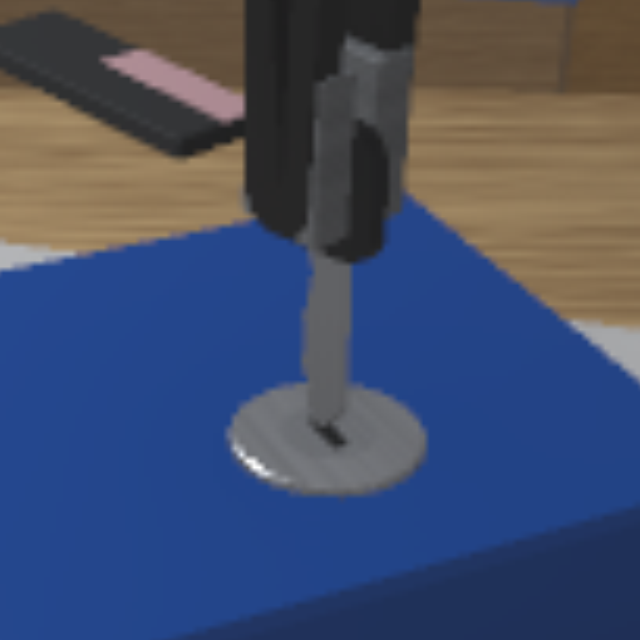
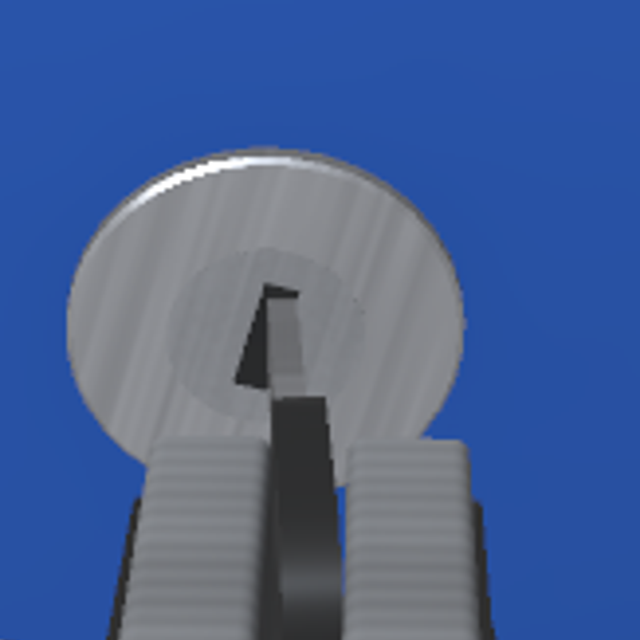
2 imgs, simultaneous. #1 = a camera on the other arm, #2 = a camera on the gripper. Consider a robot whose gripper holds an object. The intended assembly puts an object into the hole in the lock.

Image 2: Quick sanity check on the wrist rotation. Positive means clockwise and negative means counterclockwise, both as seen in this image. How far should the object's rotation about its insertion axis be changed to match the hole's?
16°
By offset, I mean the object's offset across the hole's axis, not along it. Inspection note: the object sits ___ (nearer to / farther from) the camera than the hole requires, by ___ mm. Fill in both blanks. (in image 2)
Nearer to, 2 mm
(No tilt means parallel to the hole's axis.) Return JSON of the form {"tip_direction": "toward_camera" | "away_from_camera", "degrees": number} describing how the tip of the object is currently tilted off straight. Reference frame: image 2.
{"tip_direction": "away_from_camera", "degrees": 5}
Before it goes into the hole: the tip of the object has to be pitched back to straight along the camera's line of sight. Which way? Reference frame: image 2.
Toward the lens
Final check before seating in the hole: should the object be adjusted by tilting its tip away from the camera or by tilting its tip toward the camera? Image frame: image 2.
It should be adjusted by tilting its tip 5° toward the camera.
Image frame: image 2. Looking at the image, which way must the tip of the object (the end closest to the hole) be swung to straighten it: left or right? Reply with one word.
right
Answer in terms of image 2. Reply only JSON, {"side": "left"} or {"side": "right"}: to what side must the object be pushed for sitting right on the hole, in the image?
{"side": "left"}
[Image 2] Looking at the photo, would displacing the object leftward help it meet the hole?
Yes
